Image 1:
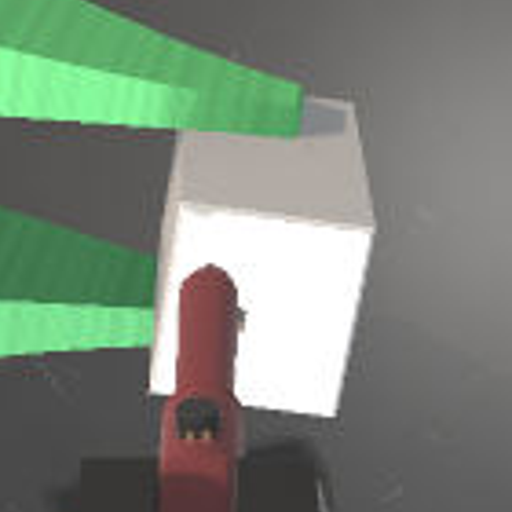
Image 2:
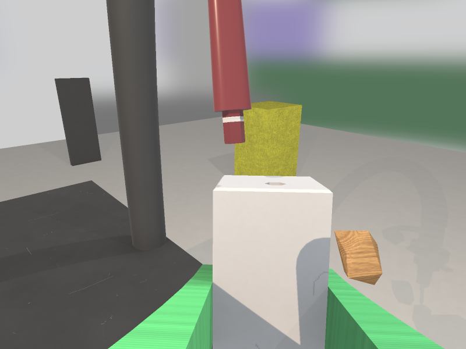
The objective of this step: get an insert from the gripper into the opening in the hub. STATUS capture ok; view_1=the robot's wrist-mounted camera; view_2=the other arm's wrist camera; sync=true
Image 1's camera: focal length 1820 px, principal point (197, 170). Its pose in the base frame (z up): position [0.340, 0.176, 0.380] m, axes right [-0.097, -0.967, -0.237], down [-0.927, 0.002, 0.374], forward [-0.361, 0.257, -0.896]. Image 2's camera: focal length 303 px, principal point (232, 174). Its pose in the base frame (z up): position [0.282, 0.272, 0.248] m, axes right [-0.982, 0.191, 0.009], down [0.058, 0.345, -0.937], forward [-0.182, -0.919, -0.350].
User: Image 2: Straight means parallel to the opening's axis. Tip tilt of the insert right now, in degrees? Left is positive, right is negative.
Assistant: -5°

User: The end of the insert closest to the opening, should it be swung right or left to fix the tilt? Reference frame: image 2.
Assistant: It should be swung left.

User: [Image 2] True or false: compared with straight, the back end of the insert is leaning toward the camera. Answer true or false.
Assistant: true

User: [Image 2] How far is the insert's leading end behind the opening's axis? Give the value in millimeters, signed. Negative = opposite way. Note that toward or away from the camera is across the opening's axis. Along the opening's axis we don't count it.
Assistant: -3

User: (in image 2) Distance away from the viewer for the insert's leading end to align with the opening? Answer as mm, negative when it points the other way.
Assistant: 3

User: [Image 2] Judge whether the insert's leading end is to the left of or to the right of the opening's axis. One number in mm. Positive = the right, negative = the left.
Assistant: -8

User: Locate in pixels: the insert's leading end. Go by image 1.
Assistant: (210, 281)

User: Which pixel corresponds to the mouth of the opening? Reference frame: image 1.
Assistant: (227, 319)

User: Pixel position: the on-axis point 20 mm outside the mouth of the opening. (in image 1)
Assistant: (228, 429)

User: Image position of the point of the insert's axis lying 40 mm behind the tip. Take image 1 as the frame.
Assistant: (199, 496)

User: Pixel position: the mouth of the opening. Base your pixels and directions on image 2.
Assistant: (275, 183)

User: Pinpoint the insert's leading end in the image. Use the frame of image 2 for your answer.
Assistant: (235, 143)

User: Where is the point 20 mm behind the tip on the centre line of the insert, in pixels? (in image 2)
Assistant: (226, 31)

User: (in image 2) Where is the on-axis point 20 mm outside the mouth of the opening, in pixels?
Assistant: (278, 80)

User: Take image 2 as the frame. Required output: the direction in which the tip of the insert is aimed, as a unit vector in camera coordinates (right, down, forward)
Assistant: [0.08, 0.99, 0.15]

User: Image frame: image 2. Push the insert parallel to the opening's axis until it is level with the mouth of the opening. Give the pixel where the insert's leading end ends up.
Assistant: (234, 185)

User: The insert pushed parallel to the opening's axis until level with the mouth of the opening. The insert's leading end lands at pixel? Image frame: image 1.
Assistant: (210, 242)
